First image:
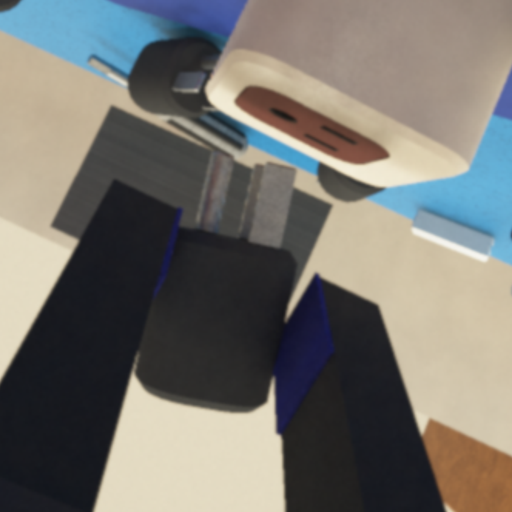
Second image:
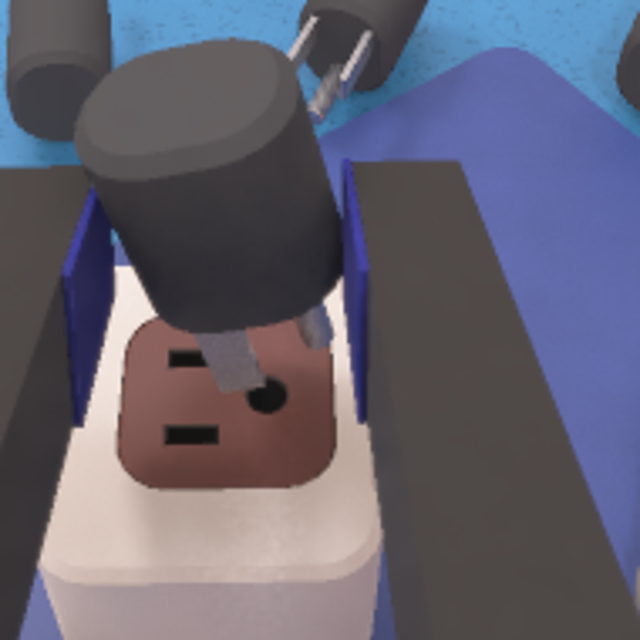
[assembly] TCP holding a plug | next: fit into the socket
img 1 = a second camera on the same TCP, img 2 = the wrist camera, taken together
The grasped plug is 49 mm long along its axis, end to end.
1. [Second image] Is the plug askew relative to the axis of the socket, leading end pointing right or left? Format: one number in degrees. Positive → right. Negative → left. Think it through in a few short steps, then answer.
Leading end at [279, 344]
30 mm back along its center line: [223, 202]
If it were straight, that would be at [277, 209]
The difference has a component of 53.3 px left
At about 7.93 px/mm, that's 53.3 / 7.93 = 6.7 mm
Its back end leans asin(6.7 / 30) = 13° that way, so its leading end points right
Answer: 13
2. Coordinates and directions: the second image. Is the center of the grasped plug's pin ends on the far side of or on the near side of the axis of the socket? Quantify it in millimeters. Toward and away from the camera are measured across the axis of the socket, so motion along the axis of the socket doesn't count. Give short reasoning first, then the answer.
The second image: leading end at [279, 344], socket at [227, 394]
The first image: leading end at [251, 160], socket at [308, 128]
Let g be the gap along the axis, d the offset away from the second image's camera, and s the offset to the right in the second image
s ≈ 7.8 mm
In the second image it looks 6.3 mm out along the axis: 0.51 g + 0.86 d - 0.04 s = 6.3
In the first image it looks 10.8 mm out along the axis: 0.97 g + 0.23 d - 0.03 s = 10.8
Solving: g = 11.1 mm, d = 1.1 mm
Answer: far side, 1.1 mm
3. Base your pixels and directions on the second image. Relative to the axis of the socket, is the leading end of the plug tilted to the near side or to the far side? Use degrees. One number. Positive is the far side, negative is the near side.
-5
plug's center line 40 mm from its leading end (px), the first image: [208, 352]
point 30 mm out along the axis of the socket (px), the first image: [247, 260]
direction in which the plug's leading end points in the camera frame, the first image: [0.22, -0.98, 0.05]
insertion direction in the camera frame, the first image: [0.42, -0.90, 0.15]
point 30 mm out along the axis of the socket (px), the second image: [218, 273]
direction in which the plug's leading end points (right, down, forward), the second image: [0.24, 0.75, 0.62]
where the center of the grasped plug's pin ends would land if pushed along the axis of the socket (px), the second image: [279, 385]
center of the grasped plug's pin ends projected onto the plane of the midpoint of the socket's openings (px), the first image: [273, 112]
